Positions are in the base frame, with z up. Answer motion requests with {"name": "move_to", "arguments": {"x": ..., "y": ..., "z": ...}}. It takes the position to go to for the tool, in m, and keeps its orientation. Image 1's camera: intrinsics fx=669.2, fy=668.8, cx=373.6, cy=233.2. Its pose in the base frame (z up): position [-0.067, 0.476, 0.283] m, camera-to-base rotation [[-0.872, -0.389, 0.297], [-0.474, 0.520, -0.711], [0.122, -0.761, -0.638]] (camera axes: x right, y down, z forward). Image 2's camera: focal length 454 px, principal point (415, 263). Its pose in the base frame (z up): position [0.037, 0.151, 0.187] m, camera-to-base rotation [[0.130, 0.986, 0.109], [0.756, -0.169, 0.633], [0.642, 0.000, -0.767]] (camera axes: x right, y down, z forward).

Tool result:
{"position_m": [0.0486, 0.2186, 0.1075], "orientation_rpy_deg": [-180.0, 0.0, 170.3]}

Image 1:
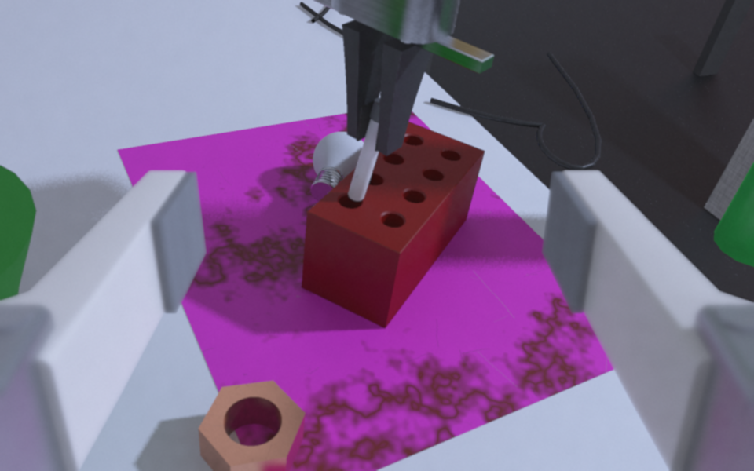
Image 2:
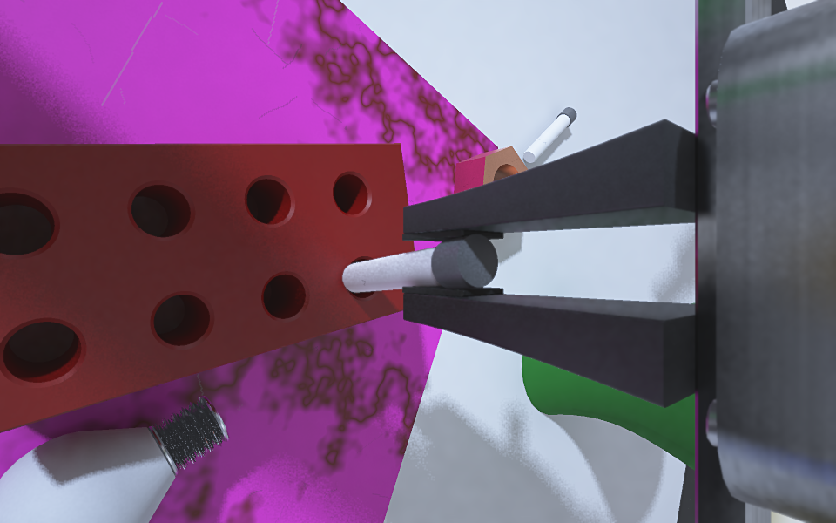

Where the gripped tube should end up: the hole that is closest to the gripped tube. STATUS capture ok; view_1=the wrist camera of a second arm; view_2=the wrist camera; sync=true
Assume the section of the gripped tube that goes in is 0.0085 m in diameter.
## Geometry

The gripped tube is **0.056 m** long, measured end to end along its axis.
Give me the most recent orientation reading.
[-180.0, 0.0, 170.3]
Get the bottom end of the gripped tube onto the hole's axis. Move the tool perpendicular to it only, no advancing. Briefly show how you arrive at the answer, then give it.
Now at [0.0486, 0.2186, 0.1075]
Move by [0.0010, 0.0041, 0.0000]
x: 0.0486 + 0.0010 = 0.0496
y: 0.2186 + 0.0041 = 0.2227
z: 0.1075 + 0.0000 = 0.1075
Answer: {"name": "move_to", "arguments": {"x": 0.0496, "y": 0.2227, "z": 0.1075}}
